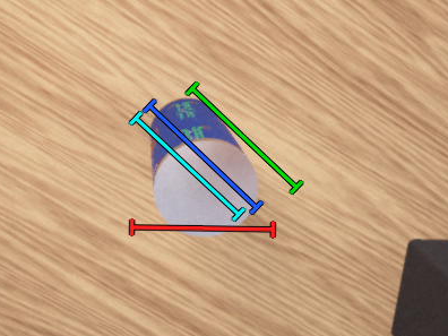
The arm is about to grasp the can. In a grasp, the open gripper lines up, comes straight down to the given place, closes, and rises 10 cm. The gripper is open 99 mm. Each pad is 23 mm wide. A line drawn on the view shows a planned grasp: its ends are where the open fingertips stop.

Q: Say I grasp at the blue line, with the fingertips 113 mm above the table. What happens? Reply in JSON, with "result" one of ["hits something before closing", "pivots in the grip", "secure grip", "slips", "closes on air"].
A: {"result": "secure grip"}
